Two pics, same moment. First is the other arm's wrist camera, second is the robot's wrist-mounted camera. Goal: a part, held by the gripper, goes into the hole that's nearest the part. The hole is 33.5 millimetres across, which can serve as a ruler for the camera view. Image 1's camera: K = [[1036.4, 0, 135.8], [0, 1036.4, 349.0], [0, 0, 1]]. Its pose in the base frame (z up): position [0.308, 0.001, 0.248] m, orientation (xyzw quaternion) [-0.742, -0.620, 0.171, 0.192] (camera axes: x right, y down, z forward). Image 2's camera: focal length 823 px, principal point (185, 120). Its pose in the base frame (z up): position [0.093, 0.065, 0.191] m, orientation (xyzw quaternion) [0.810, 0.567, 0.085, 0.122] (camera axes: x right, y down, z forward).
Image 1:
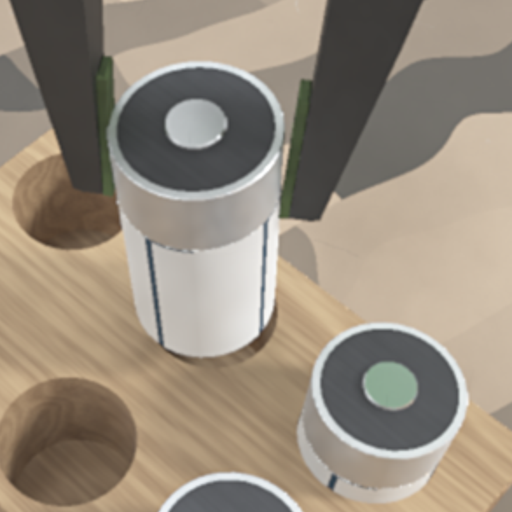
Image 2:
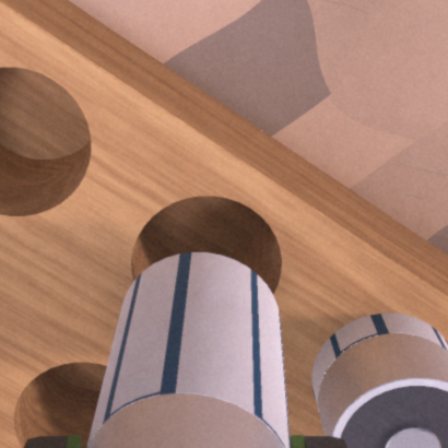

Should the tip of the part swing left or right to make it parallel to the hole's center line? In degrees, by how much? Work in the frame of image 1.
left, 3.7°

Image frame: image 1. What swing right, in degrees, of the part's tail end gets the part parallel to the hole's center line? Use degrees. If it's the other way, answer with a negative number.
3.7

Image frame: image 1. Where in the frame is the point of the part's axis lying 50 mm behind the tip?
(197, 164)

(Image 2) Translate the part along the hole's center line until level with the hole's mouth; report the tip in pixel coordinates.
(199, 288)

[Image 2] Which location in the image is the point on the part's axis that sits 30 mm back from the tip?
(192, 419)

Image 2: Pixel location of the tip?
(200, 322)

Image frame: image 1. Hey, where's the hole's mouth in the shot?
(211, 309)

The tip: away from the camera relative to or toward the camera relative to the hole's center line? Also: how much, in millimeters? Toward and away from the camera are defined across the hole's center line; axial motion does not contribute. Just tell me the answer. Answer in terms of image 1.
toward, 5 mm

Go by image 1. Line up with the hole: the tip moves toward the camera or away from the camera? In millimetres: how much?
away, 5 mm

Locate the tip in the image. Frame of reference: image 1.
(204, 296)

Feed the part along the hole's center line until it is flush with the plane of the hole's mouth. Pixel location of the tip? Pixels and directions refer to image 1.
(201, 327)

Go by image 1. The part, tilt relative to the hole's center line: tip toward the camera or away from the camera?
away

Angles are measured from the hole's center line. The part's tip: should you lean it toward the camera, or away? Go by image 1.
toward

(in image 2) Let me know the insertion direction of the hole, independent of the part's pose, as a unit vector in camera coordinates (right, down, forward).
[0.00, -0.29, 0.96]

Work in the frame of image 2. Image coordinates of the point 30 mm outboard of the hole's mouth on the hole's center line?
(210, 339)

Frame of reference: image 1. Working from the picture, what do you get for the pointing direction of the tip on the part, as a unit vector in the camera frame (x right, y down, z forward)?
[0.08, 0.47, 0.88]

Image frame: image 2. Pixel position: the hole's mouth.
(206, 265)

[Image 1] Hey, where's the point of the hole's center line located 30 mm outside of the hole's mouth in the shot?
(217, 239)

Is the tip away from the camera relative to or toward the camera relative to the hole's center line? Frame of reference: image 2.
away

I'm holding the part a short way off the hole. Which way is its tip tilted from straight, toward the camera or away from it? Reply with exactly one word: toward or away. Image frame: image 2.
toward
